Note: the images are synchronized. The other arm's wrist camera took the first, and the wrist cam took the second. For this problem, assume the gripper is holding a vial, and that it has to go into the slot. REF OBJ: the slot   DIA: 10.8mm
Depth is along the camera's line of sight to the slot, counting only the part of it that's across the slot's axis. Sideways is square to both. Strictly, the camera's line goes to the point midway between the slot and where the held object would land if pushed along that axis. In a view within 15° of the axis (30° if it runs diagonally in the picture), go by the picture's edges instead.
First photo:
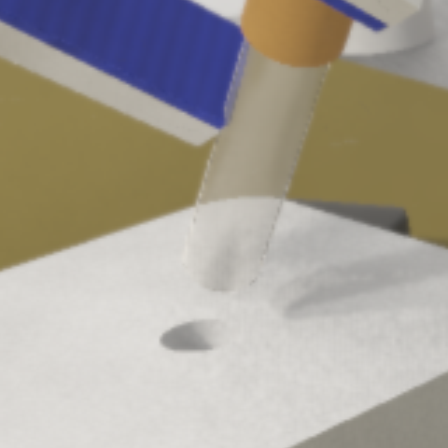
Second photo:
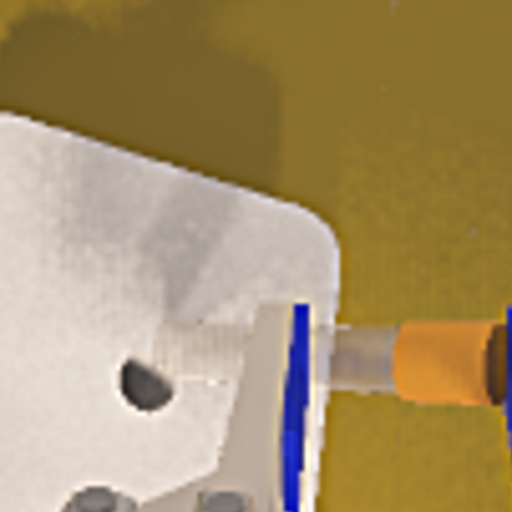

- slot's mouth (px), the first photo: (202,335)
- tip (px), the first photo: (220,265)
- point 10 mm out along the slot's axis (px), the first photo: (192,266)
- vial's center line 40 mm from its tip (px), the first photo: (284,59)
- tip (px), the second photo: (168,348)
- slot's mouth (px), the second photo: (147,381)
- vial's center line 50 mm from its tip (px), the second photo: (440,362)
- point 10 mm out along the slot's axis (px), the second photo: (169,372)
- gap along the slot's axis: 8.6 mm
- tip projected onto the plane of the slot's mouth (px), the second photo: (150,357)
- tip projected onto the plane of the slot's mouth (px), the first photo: (228,323)

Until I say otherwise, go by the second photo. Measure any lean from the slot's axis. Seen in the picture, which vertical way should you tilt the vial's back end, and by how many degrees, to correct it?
Up, 23.2°

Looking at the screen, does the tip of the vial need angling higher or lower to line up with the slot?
Lower

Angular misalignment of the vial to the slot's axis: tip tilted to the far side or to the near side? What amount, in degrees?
near side, 25.8°

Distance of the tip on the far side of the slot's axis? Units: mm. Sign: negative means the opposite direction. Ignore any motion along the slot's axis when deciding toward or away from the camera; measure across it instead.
2.4

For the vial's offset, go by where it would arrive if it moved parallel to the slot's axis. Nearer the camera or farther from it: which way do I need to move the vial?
Nearer the camera.
